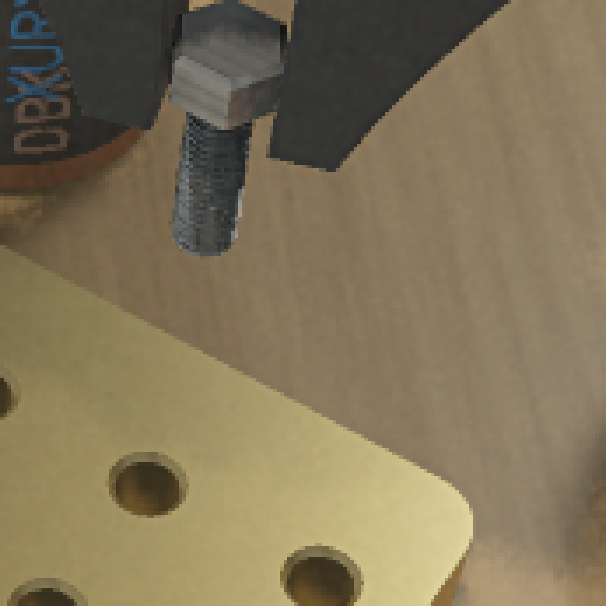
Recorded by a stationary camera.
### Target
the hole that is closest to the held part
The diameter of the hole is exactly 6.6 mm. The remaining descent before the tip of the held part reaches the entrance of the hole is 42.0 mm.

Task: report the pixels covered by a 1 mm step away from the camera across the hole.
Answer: 8.1

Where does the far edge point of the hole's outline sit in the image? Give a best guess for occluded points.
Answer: [151, 457]

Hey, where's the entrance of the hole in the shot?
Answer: [147, 484]

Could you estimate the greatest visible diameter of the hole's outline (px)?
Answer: 66 px

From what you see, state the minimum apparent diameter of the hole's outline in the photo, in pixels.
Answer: 53 px

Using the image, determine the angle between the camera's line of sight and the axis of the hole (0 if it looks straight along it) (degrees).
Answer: 36 degrees

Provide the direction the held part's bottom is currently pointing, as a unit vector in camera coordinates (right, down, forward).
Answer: [-0.05, 0.63, 0.78]

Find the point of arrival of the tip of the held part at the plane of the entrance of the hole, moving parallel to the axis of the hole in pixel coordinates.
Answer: [161, 504]

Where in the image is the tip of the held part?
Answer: [202, 233]

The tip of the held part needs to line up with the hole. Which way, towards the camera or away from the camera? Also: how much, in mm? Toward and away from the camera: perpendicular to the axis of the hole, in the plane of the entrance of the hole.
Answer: Away, 2.3 mm

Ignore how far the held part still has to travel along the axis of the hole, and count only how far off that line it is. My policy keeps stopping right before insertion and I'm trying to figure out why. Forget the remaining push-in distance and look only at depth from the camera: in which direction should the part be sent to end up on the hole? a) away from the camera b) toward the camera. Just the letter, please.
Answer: a
